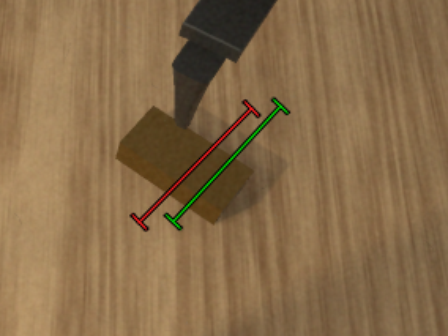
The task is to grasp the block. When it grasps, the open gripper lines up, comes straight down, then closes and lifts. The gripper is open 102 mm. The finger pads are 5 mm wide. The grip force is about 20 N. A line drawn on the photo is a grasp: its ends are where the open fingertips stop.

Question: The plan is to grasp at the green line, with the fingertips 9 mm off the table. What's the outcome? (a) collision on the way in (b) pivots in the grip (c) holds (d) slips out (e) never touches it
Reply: c
